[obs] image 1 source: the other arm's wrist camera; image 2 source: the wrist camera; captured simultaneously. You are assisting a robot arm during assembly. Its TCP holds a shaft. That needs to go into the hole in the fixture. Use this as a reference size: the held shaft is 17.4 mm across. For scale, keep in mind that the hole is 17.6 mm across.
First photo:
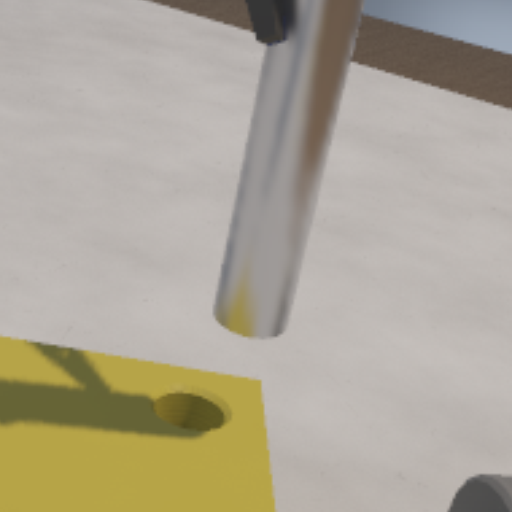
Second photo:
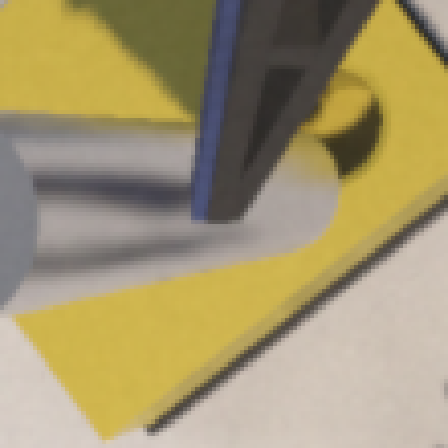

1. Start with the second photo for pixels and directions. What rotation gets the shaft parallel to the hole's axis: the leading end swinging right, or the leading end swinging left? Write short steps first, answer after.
Leading end at (279, 191)
50 mm back along its center line: (144, 202)
If it were straight, that would be at (187, 170)
The difference has a component of 43.7 px left
At about 8.96 px/mm, that's 43.7 / 8.96 = 4.9 mm
Its rear end leans asin(4.9 / 50) = 6° that way, so its leading end points right
Final answer: left
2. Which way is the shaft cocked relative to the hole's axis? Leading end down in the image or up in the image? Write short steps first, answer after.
Leading end at (279, 191)
50 mm back along its center line: (144, 202)
If it were straight, that would be at (187, 170)
The difference has a component of 31.0 px down in the image
At about 9.59 px/mm, that's 31.0 / 9.59 = 3.2 mm
Its rear end leans asin(3.2 / 50) = 4° that way, so its leading end points up in the image
Final answer: up
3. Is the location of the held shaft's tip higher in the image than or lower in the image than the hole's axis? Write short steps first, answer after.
Leading end at (279, 191), hole at (325, 124)
Gap along the axis ≈ 30.5 mm
Pushed straight in, it lands at (315, 199)
Its miss has a component of 75.3 px down in the image
Scale that way ≈ 6.41 px/mm
Offset = 75.3 / 6.41 = 11.7 mm
Final answer: lower
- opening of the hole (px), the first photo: (190, 406)
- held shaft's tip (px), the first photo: (250, 316)
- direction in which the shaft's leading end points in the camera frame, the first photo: [-0.12, 0.89, 0.44]
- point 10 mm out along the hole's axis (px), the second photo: (314, 118)
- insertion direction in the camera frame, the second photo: [0.33, -0.19, 0.92]
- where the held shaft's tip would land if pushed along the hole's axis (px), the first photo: (226, 431)
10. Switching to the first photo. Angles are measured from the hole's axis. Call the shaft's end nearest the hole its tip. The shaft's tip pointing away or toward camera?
away
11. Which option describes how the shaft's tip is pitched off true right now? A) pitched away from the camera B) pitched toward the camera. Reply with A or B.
A
